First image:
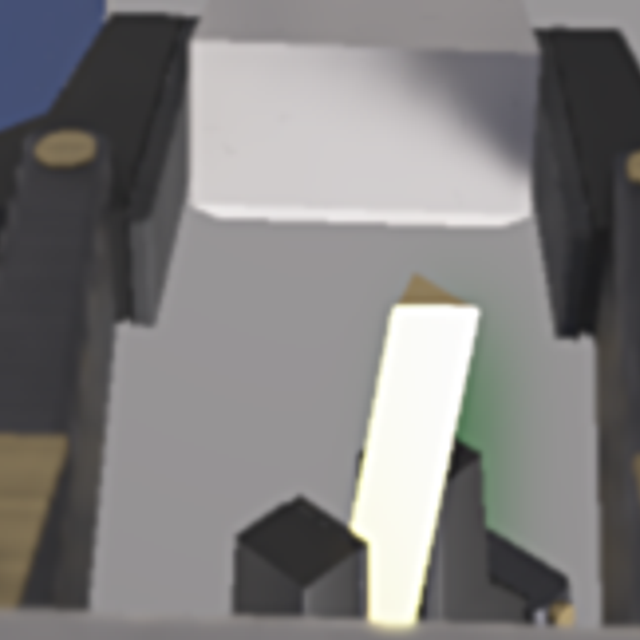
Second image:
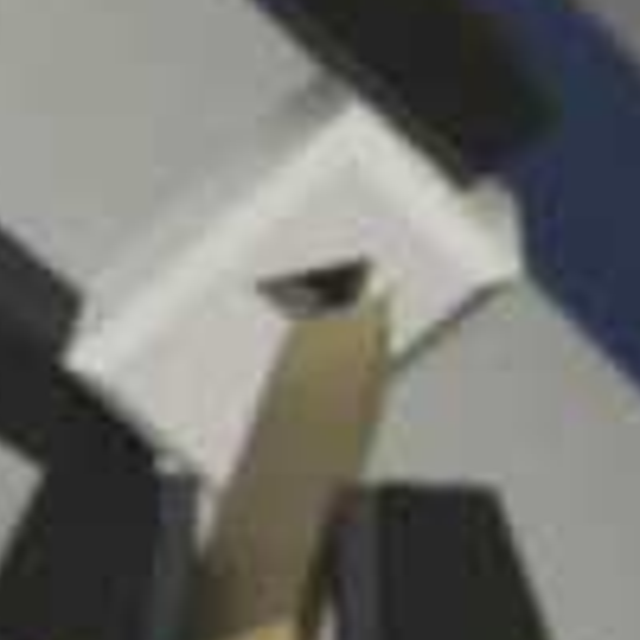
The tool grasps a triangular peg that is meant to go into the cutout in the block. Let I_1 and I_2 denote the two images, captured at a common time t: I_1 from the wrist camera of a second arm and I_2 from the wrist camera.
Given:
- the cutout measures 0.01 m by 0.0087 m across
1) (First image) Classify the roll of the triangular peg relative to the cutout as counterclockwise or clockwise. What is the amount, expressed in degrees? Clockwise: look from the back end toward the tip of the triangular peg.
counterclockwise, 14°

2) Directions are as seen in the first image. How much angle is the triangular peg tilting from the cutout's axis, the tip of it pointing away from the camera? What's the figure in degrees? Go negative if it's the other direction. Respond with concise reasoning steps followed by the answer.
Tip at [428, 296]
30 mm back along its center line: [379, 546]
If it were straight, that would be at [416, 541]
The difference has a component of 9.4 px toward the camera
At about 6.49 px/mm, that's 9.4 / 6.49 = 1.4 mm
Its back end leans asin(1.4 / 30) = 3° that way, so its tip points away from the camera
Final answer: +3

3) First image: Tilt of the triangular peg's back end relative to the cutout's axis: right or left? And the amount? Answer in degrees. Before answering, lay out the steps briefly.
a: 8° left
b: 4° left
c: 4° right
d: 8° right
Tip at [428, 296]
30 mm back along its center line: [379, 546]
If it were straight, that would be at [416, 541]
The difference has a component of 36.6 px left
At about 9.2 px/mm, that's 36.6 / 9.2 = 4.0 mm
Its back end leans asin(4.0 / 30) = 8° that way, so its tip points right
Final answer: a
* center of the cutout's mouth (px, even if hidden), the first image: [396, 189]
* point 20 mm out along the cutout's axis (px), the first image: [388, 363]
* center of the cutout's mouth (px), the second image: [320, 303]
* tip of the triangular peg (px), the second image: [354, 339]
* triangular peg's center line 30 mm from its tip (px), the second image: [277, 581]
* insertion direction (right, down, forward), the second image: [0.05, -0.41, 0.91]
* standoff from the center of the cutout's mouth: 12.0 mm
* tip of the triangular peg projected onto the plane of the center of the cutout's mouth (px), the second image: [358, 272]
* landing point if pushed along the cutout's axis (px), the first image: [434, 190]
